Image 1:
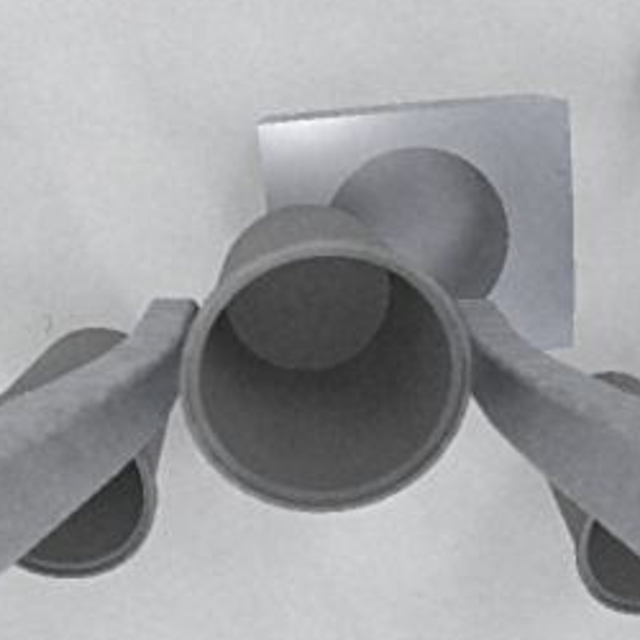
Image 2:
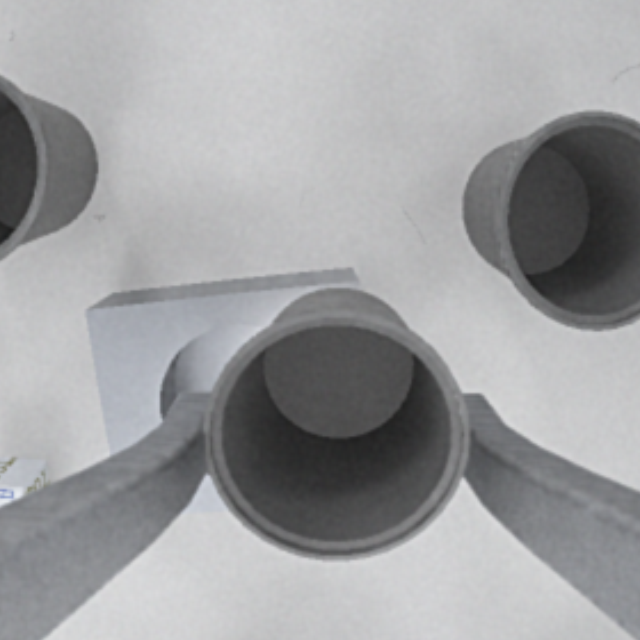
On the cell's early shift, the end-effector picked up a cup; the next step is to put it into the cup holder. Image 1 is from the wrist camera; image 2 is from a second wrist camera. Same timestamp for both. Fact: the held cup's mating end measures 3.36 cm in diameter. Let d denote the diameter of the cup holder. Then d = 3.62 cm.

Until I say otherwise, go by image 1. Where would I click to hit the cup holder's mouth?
x=416, y=242
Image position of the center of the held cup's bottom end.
x=307, y=291
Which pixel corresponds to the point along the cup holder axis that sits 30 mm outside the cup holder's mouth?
x=444, y=285
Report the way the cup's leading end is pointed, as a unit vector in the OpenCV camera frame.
[0.02, -0.25, 0.97]
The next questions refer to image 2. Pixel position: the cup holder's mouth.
x=241, y=406
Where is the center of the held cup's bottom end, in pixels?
x=338, y=366
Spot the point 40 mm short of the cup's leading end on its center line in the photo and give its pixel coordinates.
x=336, y=430
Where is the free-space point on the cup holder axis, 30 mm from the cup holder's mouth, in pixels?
x=227, y=458
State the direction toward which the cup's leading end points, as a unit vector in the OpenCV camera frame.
[0.12, -0.25, 0.96]
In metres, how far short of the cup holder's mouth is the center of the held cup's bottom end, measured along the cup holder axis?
0.0010 m
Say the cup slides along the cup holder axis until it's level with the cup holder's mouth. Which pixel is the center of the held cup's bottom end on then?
x=338, y=364
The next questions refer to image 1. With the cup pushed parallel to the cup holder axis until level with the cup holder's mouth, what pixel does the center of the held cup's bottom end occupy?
x=307, y=289
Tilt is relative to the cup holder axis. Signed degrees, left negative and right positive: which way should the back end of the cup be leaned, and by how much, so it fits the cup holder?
-3°
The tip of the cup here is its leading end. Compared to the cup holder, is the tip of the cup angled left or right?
Left.
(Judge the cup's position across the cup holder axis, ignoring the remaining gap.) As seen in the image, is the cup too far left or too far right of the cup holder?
Too far left
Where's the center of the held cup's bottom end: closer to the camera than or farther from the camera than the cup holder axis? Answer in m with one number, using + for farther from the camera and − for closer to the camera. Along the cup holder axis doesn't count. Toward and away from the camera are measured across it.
0.0024
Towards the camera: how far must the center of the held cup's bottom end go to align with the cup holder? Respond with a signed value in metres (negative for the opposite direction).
0.0024
